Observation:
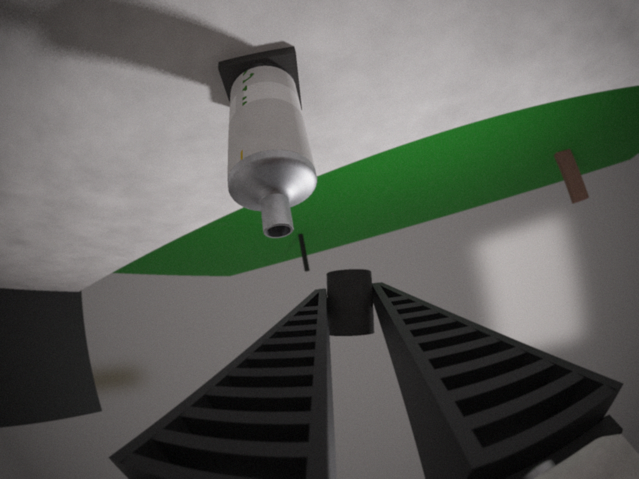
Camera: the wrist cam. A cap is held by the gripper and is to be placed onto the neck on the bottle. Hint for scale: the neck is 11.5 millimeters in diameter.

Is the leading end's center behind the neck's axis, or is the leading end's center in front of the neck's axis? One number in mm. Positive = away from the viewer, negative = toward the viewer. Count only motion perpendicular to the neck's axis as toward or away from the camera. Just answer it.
15.8

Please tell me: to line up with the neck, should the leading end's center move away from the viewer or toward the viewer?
toward
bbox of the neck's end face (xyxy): [263, 224, 293, 238]

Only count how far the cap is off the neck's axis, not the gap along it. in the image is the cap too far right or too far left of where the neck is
too far right

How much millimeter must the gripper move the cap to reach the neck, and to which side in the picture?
23.9 mm to the left
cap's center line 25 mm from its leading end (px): (351, 333)
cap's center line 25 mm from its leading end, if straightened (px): (362, 332)
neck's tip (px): (278, 231)
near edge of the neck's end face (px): (275, 224)

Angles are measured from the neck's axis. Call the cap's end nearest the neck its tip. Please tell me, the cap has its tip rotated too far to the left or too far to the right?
Too far to the right.
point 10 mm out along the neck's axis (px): (282, 256)

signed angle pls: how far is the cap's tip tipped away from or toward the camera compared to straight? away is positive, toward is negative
-9°

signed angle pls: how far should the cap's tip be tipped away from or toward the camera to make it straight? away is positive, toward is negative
+9°
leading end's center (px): (348, 272)
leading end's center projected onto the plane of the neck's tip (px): (340, 236)
